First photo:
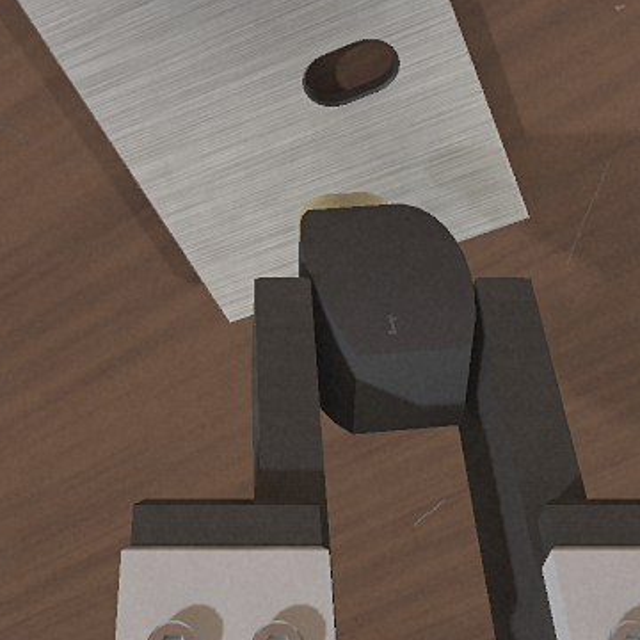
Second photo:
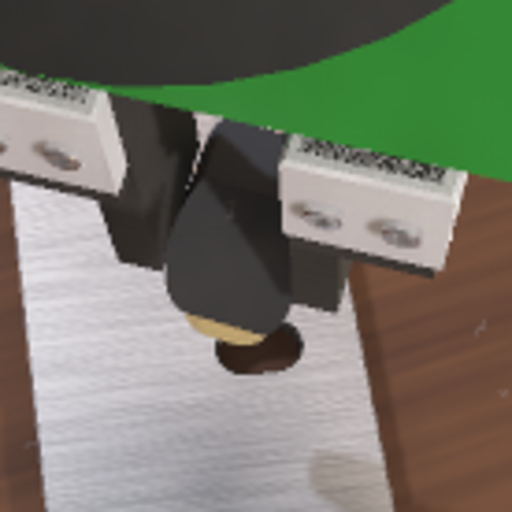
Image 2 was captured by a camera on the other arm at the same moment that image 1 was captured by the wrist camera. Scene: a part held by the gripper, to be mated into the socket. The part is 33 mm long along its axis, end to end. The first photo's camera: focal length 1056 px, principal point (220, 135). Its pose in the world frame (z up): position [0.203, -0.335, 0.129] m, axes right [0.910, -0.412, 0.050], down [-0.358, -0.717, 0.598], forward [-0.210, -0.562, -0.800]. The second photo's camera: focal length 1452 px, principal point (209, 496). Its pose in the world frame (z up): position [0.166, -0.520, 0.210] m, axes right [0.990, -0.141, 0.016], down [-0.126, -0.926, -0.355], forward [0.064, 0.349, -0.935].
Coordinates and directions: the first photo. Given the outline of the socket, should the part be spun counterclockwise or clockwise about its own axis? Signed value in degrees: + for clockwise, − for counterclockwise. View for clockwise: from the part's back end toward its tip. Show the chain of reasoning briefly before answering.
Across its tip, its midline runs from (299, 220) to (387, 214)
Matched to the socket, that would run from (302, 235) to (384, 198)
So it's rolled about 24° clockwise
Answer: -24
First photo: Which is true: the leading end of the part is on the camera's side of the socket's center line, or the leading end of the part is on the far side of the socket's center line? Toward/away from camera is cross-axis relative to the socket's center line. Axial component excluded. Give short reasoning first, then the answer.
The first photo: tip at (343, 217), socket at (350, 73)
The second photo: tip at (227, 319), socket at (259, 346)
Let g be the gap along the axis, d the offset away from the first photo's camera, and s the offset to the right in the first photo
s ≈ -5.5 mm
In the first photo it looks 17.5 mm out along the axis: 0.57 g + 0.82 d + 0.03 s = 17.5
In the second photo it looks 3.3 mm out along the axis: 0.45 g - 0.89 d + 0.07 s = 3.3
Solving: g = 21.4 mm, d = 6.7 mm
Answer: Far side
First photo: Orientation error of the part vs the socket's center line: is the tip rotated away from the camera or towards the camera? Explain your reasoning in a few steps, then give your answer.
Tip at (343, 217)
30 mm back along its center line: (403, 370)
If it were straight, that would be at (384, 404)
The difference has a component of 26.2 px towards the camera
At about 6.18 px/mm, that's 26.2 / 6.18 = 4.2 mm
Its back end leans asin(4.2 / 30) = 8° that way, so its tip points away from the camera
Answer: Away
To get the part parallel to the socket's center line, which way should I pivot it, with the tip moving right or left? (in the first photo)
Right
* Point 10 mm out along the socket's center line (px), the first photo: (362, 115)
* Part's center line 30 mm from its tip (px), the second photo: (256, 177)
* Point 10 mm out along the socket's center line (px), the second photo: (262, 316)
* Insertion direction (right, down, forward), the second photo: [-0.02, 0.35, 0.93]
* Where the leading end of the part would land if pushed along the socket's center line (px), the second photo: (223, 384)
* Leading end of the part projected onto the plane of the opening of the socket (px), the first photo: (322, 119)
